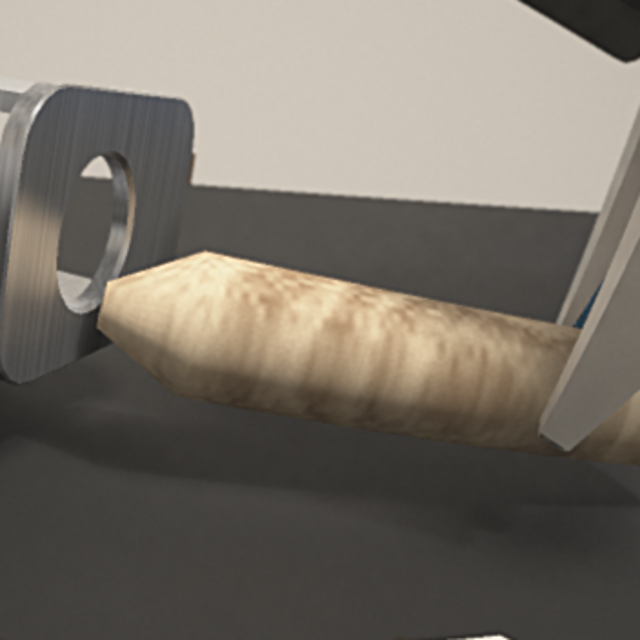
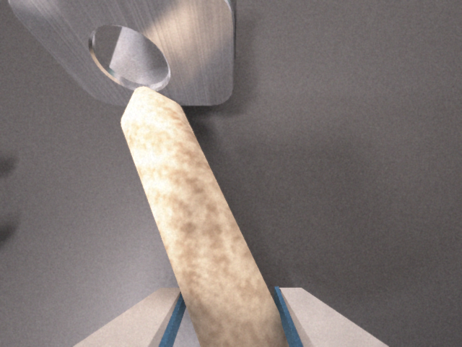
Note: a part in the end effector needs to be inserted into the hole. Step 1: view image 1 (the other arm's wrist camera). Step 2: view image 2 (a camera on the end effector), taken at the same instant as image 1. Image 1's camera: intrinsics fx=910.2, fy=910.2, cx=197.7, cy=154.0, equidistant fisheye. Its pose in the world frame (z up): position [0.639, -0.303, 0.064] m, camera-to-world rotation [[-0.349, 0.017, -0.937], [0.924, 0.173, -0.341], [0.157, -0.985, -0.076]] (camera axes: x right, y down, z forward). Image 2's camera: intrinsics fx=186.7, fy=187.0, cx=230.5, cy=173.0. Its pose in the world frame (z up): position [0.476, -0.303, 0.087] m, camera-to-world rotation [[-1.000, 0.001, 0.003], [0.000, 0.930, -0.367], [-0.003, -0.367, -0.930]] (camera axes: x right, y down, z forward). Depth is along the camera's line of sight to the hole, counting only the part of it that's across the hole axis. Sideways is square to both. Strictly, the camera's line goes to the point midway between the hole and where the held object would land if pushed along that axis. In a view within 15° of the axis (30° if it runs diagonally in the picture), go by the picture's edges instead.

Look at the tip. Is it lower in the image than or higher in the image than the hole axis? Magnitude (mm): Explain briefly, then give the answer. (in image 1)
Tip at [102, 304], hole at [98, 232]
Gap along the axis ≈ 2.6 mm
Pushed straight in, it lands at [87, 300]
Its miss has a component of 68.9 px down in the image
Scale that way ≈ 6.33 px/mm
Offset = 68.9 / 6.33 = 10.9 mm
Answer: 10.9 mm lower
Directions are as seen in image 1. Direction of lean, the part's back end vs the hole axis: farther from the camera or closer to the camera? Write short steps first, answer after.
If it were straight, the part would be seen about 66° from end-on
It's seen about 92° from end-on
Its back end leans 92 - 66 = 26° farther from the camera, so its tip points closer to the camera
Answer: Farther
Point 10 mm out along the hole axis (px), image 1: [156, 246]
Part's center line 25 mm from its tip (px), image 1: [255, 337]
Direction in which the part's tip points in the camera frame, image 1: [-0.97, -0.23, -0.11]
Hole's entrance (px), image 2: [132, 64]
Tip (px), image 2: [143, 93]
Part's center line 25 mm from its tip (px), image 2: [164, 144]
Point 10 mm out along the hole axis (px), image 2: [127, 85]
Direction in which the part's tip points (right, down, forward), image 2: [-0.44, -0.86, 0.26]
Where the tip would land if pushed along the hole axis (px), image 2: [144, 88]
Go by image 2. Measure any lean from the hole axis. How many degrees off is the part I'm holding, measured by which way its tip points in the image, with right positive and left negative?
-24°
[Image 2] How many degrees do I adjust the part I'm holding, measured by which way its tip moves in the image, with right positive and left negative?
24°
